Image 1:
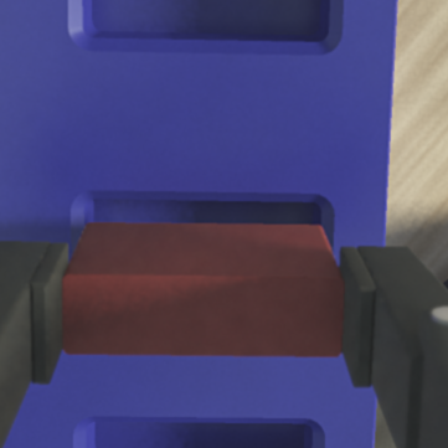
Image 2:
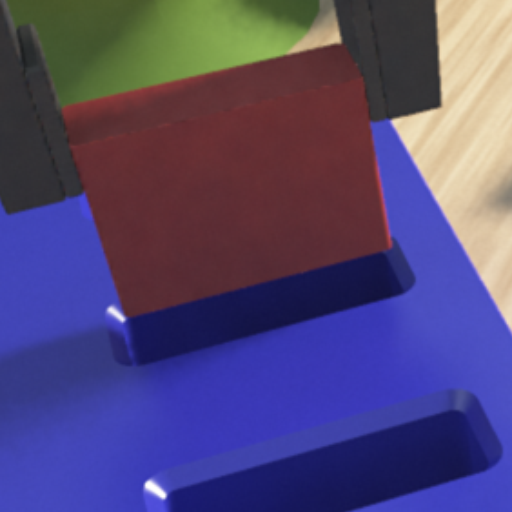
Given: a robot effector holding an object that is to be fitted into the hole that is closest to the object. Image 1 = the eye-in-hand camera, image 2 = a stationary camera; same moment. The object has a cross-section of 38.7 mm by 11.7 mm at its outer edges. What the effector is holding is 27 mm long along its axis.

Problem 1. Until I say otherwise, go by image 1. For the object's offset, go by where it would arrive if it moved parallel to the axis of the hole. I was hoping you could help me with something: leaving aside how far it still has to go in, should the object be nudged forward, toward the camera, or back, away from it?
forward
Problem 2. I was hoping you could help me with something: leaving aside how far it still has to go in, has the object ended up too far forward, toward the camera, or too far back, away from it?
back
